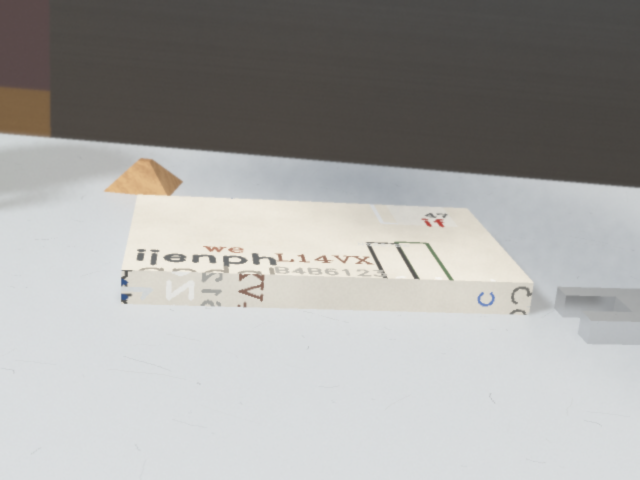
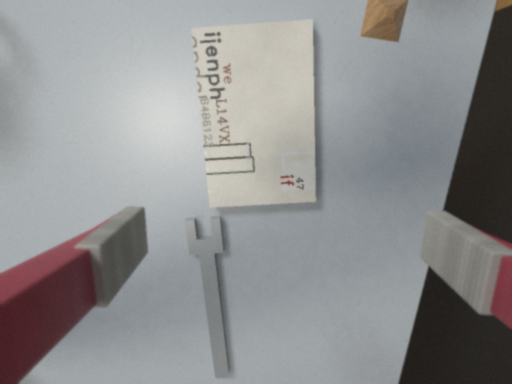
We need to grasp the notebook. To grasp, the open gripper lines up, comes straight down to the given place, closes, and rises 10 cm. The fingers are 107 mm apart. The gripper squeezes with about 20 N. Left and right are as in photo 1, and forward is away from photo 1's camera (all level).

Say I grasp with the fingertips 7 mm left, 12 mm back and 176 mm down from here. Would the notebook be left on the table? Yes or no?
No
